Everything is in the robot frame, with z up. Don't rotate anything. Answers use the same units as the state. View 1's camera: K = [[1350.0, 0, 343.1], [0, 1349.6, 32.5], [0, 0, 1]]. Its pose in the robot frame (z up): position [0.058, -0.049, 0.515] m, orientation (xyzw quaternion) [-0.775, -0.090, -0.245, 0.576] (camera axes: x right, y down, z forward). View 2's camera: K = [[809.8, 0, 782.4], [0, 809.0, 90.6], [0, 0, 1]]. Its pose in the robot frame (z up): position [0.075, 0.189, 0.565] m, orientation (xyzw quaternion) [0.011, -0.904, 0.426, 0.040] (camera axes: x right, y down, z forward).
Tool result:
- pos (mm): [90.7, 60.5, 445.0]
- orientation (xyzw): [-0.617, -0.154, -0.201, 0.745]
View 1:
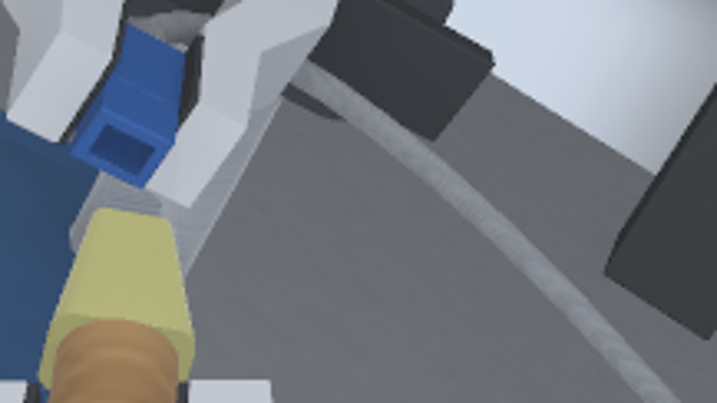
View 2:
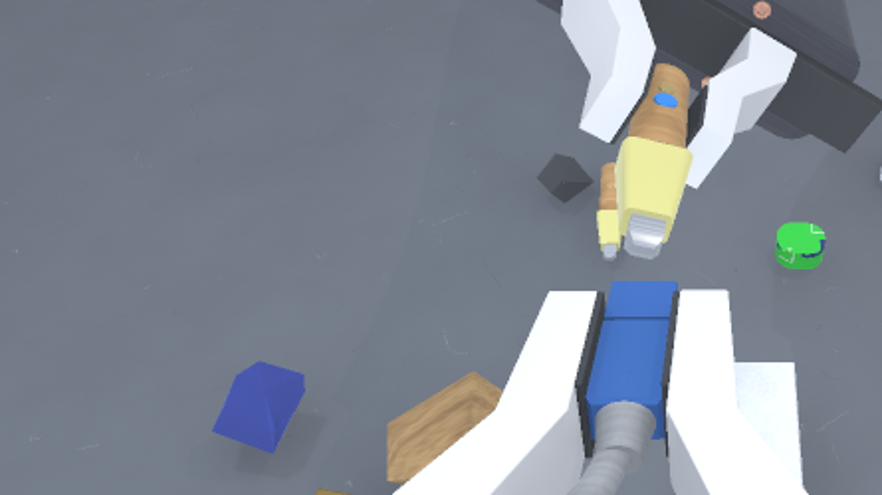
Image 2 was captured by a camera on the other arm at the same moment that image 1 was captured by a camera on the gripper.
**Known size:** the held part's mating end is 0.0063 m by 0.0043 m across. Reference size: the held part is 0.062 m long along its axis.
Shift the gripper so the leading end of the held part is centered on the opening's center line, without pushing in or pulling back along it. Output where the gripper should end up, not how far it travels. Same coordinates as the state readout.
[88.8, 60.7, 443.8]
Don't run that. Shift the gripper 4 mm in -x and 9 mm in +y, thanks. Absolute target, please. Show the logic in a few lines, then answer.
Now at [90.7, 60.5, 445.0]
Move by [-4.0, 9.0, 0.0]
x: 90.7 - 4.0 = 86.7
y: 60.5 + 9.0 = 69.5
z: 445.0 + 0.0 = 445.0
Answer: [86.7, 69.5, 445.0]
